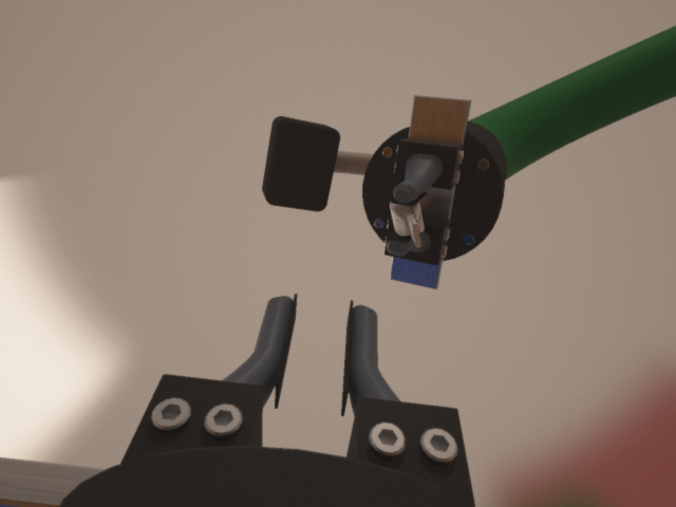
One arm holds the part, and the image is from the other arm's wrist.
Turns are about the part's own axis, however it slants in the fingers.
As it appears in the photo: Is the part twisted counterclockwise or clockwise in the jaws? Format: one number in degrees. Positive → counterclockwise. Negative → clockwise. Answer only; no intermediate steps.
19
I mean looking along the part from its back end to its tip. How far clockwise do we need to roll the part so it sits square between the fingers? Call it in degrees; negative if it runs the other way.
-19
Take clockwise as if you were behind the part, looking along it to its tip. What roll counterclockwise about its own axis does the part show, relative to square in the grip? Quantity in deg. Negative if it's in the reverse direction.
-19
